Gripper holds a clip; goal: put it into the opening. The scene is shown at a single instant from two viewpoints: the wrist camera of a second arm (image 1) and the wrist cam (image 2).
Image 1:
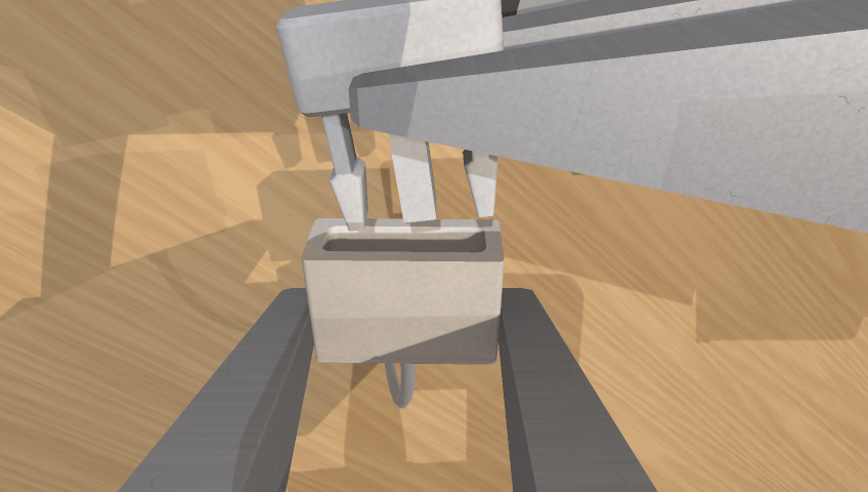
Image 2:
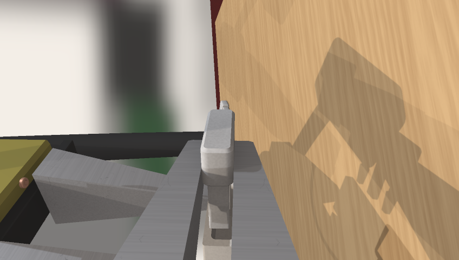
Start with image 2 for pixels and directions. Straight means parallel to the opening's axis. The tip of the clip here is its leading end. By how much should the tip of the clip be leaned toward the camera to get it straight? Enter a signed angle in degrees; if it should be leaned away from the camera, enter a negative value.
-7°
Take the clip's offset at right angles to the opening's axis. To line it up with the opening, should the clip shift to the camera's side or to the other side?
the other side
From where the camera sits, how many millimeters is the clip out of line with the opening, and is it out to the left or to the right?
1.3 mm, to the left
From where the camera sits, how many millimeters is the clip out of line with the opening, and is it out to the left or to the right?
1.3 mm, to the left
